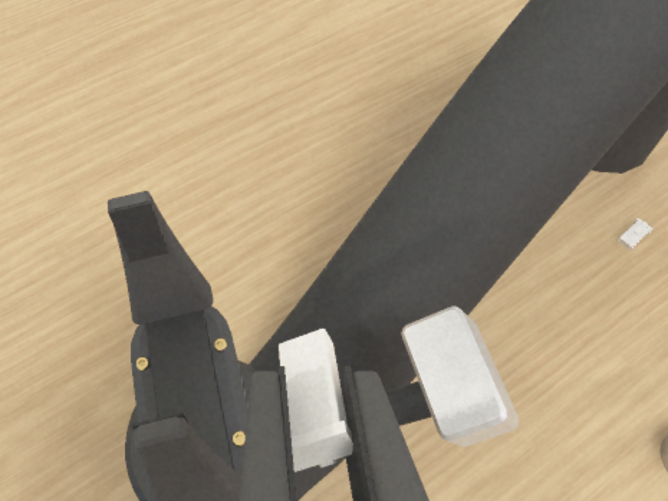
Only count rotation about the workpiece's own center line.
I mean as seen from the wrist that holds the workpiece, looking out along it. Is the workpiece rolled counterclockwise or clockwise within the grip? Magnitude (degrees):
26 degrees counterclockwise
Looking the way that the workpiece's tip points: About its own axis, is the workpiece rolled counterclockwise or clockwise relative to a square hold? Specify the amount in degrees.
26 degrees counterclockwise
